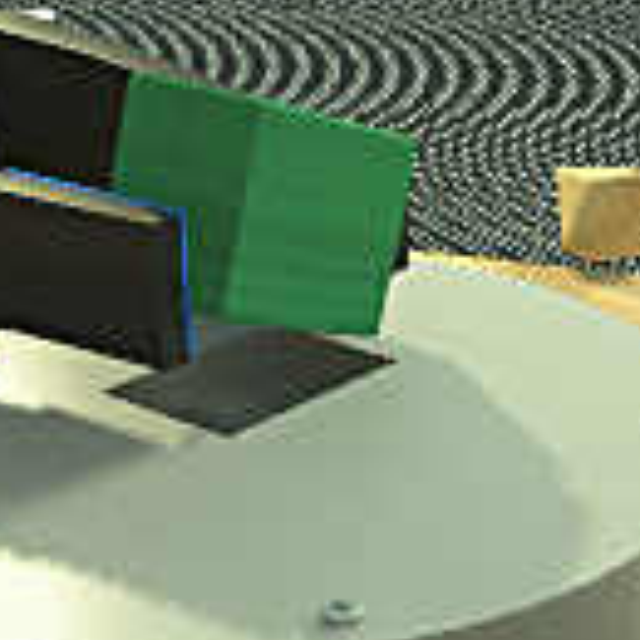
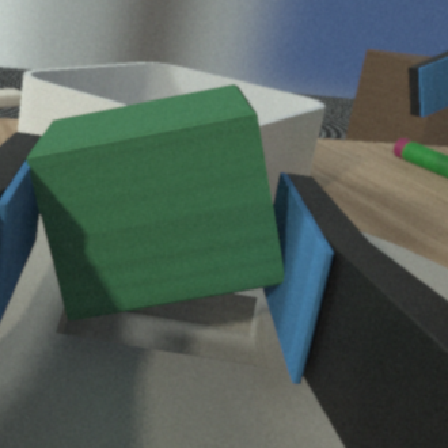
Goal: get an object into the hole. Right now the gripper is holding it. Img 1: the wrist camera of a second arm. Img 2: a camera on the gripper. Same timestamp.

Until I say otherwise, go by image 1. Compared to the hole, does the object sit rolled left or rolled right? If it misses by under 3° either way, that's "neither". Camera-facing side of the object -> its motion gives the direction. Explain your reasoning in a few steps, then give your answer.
Across its leading end, its midline runs from (183, 295) to (299, 330)
Matched to the hole, that would run from (184, 295) to (298, 330)
So it's rolled about 2° right
Final answer: neither
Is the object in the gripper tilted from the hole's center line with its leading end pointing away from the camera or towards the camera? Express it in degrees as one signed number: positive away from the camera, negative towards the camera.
-15
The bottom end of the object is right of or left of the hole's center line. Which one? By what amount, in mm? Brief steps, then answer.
Leading end at (240, 312), hole at (252, 376)
Gap along the axis ≈ 9.6 mm
Pushed straight in, it lands at (242, 373)
Its miss has a component of 9.1 px left
Scale that way ≈ 6.62 px/mm
Offset = 9.1 / 6.62 = 1.4 mm
Final answer: left, 1.4 mm
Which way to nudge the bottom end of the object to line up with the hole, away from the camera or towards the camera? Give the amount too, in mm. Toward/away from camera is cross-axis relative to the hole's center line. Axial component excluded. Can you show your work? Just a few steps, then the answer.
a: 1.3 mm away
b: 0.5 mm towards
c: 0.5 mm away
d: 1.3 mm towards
Image 1: leading end at (240, 312), hole at (252, 376)
Image 2: leading end at (174, 272), hole at (166, 313)
Let g be the gap along the axis, d the offset away from image 1's camera, and s the offset to the right in image 1
s ≈ -1.4 mm
In image 1 it looks 9.4 mm out along the axis: 0.93 g + 0.37 d = 9.4
In image 2 it looks 7.5 mm out along the axis: 0.88 g - 0.36 d + 0.32 s = 7.5
Solving: g = 9.6 mm, d = 1.3 mm
Final answer: d
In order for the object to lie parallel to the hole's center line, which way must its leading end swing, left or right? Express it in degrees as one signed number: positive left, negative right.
-14
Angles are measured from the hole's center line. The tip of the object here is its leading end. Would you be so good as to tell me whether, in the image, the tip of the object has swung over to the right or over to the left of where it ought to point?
It has swung 14° over to the left.
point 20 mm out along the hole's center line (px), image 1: (246, 246)
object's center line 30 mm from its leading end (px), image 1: (279, 106)
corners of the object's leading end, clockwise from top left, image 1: (101, 285), (256, 304), (370, 338), (220, 321)
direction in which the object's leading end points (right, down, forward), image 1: [-0.22, 0.94, 0.27]
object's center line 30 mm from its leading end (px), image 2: (141, 116)
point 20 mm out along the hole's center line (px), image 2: (183, 216)
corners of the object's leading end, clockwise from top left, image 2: (87, 262), (260, 231), (280, 284), (73, 320)
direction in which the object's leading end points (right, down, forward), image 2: [0.21, 0.95, 0.24]
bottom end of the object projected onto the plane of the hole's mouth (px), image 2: (165, 318)
